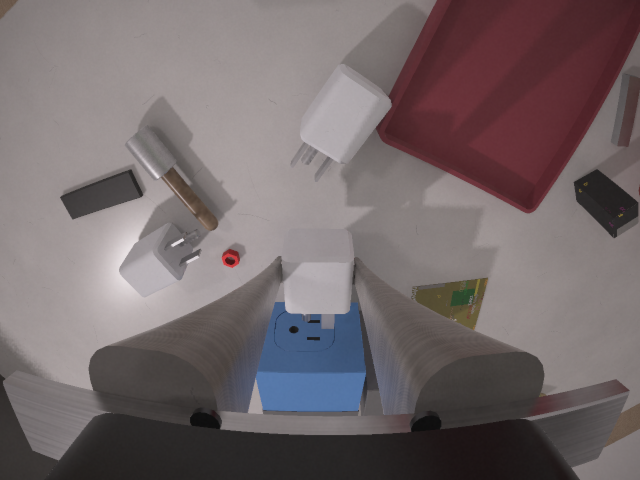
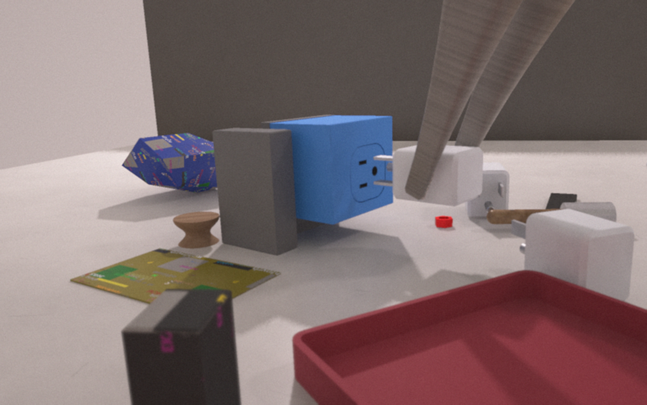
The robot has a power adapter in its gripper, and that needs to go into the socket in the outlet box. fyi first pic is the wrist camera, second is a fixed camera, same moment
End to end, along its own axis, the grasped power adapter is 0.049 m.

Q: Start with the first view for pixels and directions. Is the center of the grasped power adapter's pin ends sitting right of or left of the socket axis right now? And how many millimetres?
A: right, 7.2 mm
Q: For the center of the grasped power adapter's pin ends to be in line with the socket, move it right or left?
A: left
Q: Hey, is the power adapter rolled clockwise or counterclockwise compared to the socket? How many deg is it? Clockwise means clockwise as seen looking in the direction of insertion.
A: clockwise, 1 deg
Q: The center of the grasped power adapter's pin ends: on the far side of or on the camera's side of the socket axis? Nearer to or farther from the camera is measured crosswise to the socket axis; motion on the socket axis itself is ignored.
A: camera's side
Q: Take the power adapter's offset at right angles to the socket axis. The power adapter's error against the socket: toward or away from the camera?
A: Toward
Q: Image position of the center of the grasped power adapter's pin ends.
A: (317, 319)
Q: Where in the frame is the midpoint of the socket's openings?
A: (304, 329)
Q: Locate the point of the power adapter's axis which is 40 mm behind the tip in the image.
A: (318, 258)
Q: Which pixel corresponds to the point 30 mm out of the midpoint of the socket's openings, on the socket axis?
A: (303, 290)
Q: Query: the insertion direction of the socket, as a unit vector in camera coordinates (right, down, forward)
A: [-0.01, 0.82, 0.57]
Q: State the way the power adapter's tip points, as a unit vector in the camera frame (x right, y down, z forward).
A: [-0.01, 0.83, 0.56]
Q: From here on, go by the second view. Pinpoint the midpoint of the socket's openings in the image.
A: (368, 172)
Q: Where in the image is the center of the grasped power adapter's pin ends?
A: (382, 168)
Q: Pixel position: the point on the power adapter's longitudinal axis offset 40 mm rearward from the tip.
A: (452, 174)
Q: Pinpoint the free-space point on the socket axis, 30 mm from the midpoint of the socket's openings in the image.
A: (416, 177)
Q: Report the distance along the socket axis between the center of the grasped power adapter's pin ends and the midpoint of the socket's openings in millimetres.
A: 13.9 mm
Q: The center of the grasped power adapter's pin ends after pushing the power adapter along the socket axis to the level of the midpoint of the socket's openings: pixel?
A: (360, 166)
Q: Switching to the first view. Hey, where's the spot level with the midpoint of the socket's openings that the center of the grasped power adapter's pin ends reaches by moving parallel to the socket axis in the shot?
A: (317, 336)
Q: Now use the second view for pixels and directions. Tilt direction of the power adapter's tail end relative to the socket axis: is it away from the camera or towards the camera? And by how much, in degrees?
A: 0 deg
